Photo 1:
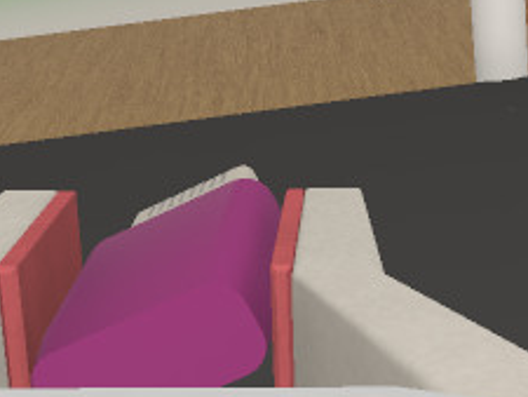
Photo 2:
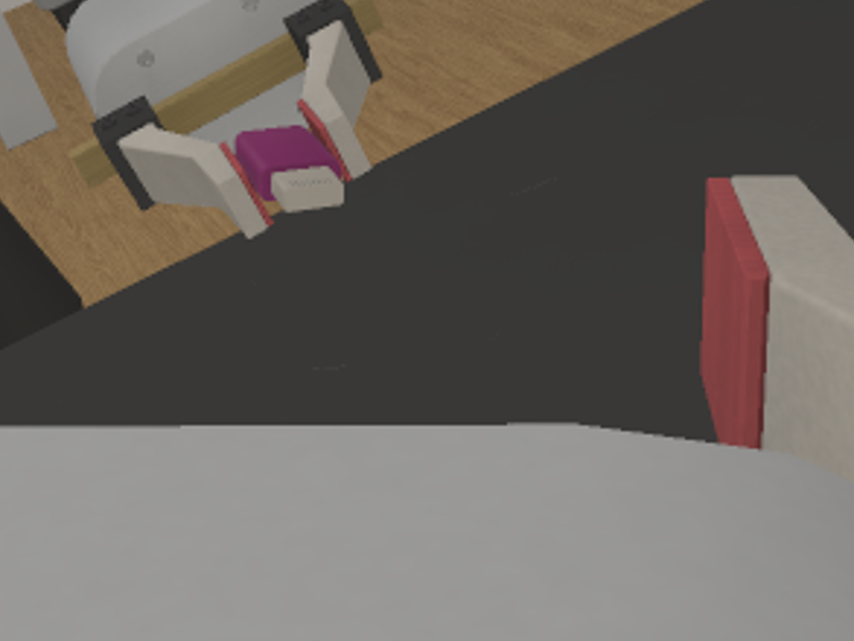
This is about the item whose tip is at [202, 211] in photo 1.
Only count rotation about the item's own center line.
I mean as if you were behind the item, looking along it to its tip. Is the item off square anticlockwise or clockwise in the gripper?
Anticlockwise
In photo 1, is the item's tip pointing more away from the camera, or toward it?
Away
